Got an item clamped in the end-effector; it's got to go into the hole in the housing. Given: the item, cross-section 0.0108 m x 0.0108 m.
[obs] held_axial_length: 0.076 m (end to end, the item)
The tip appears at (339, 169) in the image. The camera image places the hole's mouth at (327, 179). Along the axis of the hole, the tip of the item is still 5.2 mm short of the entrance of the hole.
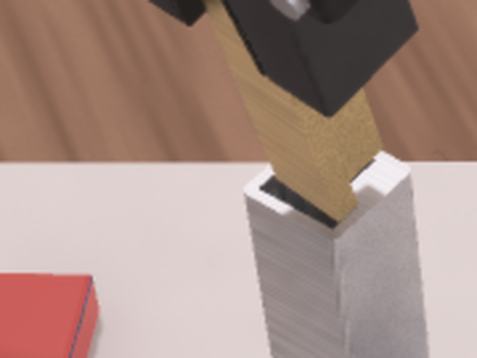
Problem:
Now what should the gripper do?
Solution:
Swing the item's tail end 8 degrees right and 8 degrees farther from the camera, pivoting on its tip. Roll it 6 degrees counterclockwise, as seen from its tail end. Shift the item 2 mm left and 4 mm farther from the camera. Then guide it straight in.
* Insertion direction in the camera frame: [-0.03, 0.75, 0.66]
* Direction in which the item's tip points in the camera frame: [0.07, 0.62, 0.78]
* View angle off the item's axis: 38 degrees
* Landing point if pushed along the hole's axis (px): (343, 200)
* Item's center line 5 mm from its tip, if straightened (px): (335, 139)
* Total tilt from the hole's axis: 11 degrees
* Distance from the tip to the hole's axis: 4 mm
